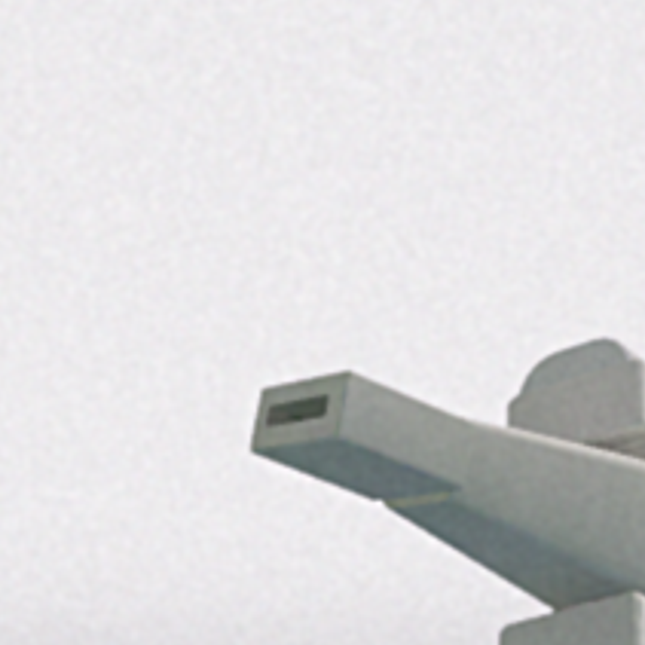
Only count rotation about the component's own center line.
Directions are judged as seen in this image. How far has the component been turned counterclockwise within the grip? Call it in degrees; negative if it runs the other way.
-13.5
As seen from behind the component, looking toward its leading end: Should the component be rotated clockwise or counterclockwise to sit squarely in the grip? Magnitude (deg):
Clockwise, 13.5 degrees
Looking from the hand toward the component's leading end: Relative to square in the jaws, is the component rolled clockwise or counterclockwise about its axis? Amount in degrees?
Counterclockwise, 13.5 degrees
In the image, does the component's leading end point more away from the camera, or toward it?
Toward
